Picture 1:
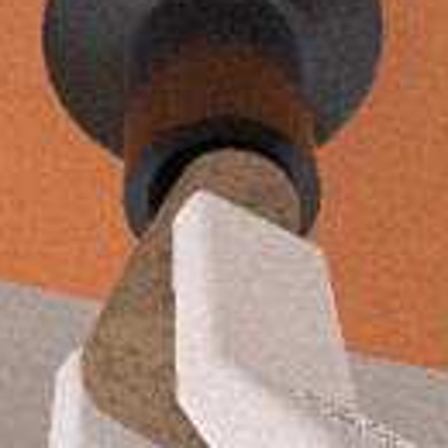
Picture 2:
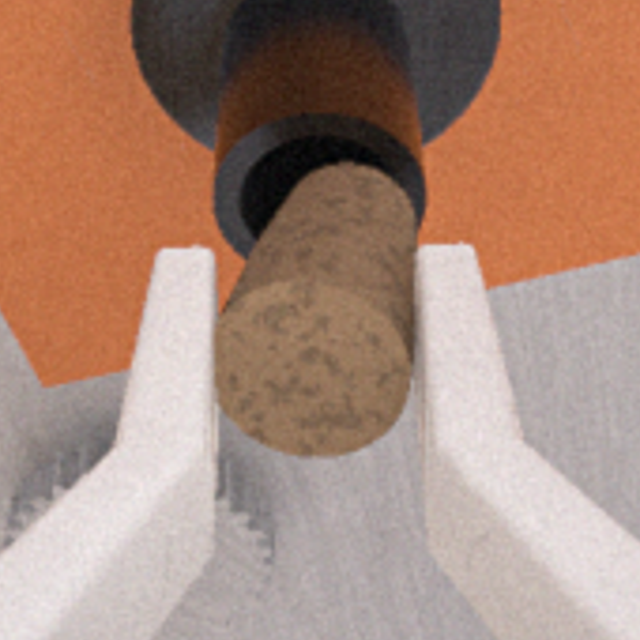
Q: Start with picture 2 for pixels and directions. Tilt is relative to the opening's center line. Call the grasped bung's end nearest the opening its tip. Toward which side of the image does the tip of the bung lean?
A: Right

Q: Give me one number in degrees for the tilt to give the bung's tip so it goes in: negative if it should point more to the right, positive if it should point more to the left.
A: +9°

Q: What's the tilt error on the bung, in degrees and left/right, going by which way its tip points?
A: 9° right

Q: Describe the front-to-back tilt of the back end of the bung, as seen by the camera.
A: Leaning toward the camera

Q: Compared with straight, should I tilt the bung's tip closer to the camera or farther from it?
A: Closer to the camera.

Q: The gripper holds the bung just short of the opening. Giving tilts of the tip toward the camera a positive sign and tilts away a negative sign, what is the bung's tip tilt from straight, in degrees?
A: -13°

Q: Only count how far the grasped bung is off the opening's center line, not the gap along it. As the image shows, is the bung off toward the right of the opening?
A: Yes
